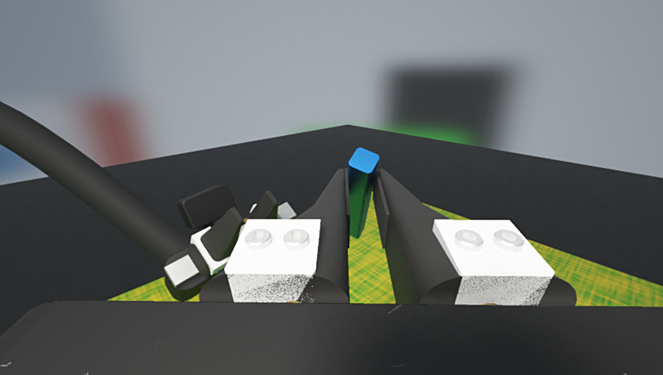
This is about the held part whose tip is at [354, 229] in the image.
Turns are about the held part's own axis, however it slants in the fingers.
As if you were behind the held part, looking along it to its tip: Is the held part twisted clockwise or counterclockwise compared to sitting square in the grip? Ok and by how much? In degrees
Clockwise, 28°

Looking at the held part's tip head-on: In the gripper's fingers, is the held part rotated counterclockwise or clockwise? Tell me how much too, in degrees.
Counterclockwise, 28°
